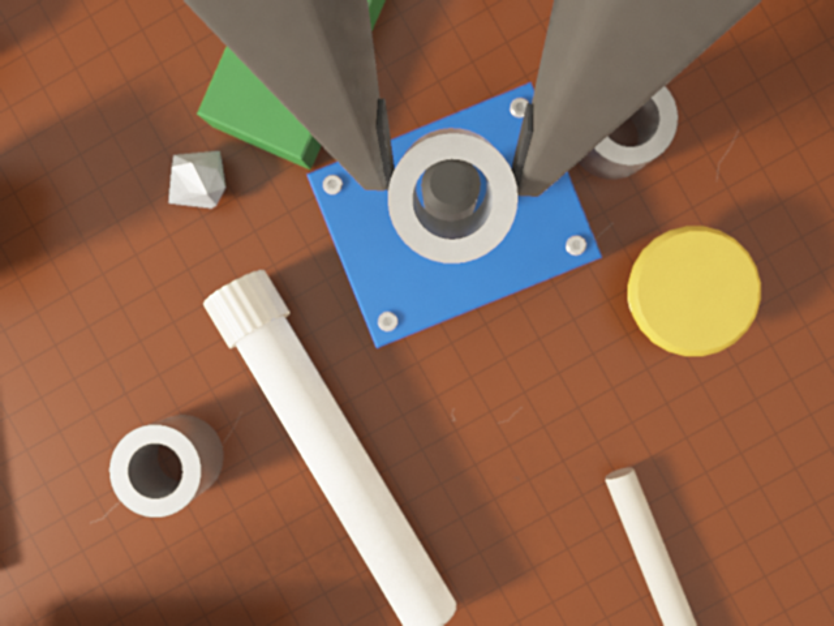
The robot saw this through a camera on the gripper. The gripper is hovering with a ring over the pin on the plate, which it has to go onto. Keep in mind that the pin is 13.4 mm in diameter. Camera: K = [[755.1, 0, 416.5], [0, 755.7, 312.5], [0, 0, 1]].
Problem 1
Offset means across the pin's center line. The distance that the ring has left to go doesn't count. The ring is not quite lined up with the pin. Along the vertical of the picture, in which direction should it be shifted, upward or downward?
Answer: Upward
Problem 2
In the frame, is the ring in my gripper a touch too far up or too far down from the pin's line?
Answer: down
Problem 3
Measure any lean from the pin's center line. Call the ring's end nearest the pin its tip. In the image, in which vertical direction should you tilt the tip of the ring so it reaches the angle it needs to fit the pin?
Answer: Down
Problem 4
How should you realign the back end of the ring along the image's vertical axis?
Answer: Tilt it up
